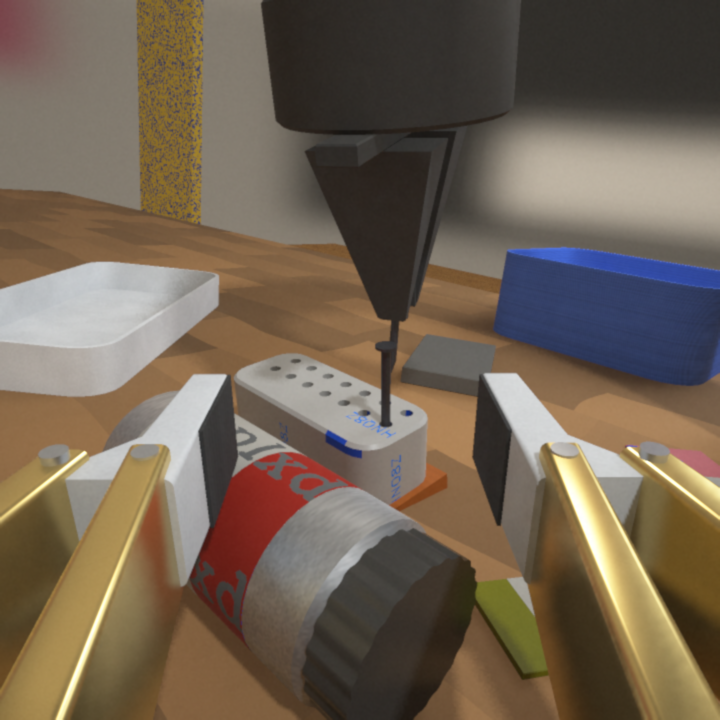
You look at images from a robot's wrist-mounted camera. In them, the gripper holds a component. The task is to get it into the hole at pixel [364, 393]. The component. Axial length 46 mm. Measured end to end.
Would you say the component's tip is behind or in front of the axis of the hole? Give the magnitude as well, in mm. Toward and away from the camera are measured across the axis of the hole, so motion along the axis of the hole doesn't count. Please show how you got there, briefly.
Tip at (391, 372), hole at (364, 393)
Gap along the axis ≈ 5.8 mm
Pushed straight in, it lands at (391, 385)
Its miss has a component of 7.6 px away from the viewer
Scale that way ≈ 1.16 px/mm
Offset = 7.6 / 1.16 = 6.6 mm
=> 6.6 mm behind

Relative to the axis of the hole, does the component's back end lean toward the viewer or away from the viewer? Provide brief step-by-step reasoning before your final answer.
Tip at (391, 372)
10 mm back along its center line: (393, 348)
If it were straight, that would be at (391, 349)
The difference has a component of 2.1 px away from the viewer
At about 1.01 px/mm, that's 2.1 / 1.01 = 2.1 mm
Its back end leans asin(2.1 / 10) = 12° that way, so its tip points toward the viewer
=> Away
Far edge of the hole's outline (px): (364, 390)
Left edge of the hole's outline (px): (358, 393)
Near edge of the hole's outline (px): (364, 396)
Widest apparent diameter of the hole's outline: 12 px
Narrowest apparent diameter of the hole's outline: 6 px
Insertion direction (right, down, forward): [0.02, 0.91, 0.41]
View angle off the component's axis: 77°
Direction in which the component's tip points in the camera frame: [-0.07, 0.97, 0.21]
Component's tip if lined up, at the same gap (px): (364, 380)
